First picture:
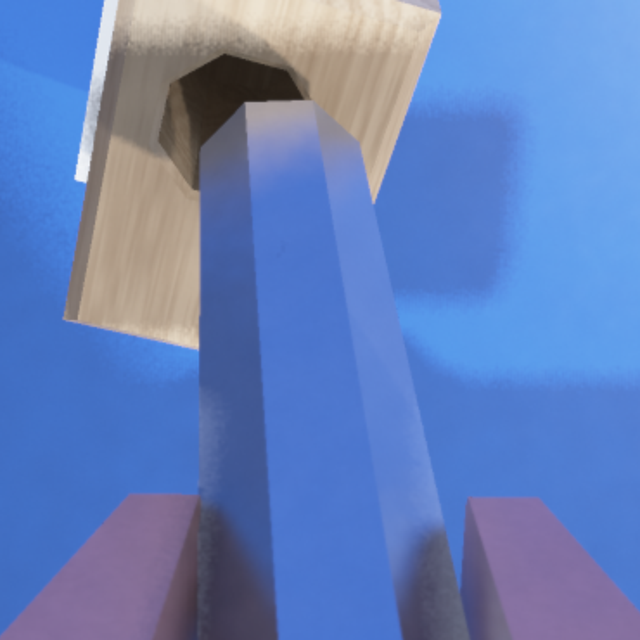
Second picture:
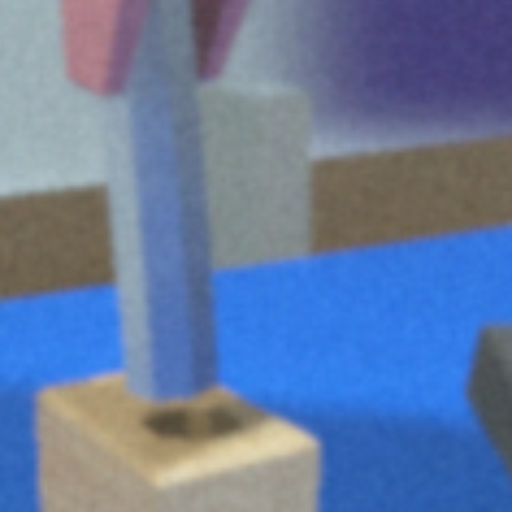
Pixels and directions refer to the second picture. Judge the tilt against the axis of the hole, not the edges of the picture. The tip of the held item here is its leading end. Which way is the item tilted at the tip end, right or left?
Right
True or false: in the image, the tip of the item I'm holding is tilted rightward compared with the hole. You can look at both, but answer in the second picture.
True
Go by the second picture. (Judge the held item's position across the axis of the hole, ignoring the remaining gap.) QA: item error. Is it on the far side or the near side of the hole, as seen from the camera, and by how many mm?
Near side, 3.6 mm
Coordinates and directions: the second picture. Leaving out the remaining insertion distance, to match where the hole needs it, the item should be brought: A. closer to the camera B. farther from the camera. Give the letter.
B
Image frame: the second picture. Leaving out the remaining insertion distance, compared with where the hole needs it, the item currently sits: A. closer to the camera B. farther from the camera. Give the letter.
A
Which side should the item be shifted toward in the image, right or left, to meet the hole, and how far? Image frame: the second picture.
Right, 3.6 mm
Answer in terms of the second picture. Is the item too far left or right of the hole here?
left
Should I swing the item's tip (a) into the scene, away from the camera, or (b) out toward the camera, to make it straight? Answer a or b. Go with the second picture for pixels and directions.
b
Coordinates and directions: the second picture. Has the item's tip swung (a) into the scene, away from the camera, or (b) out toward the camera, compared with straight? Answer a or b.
a
